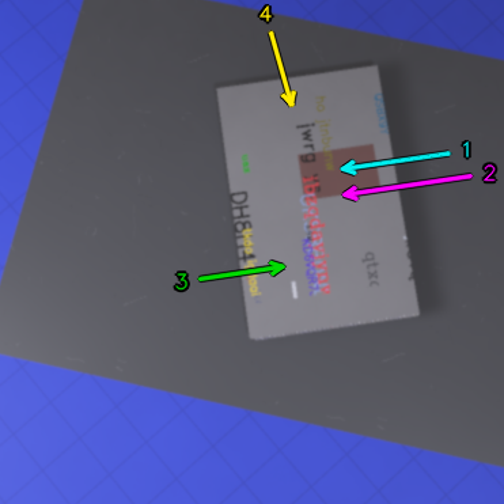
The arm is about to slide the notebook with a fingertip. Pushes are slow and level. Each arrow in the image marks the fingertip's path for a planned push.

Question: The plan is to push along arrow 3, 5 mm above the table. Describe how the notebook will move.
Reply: It slides, and turns counterclockwise by about 10° (seen from above).
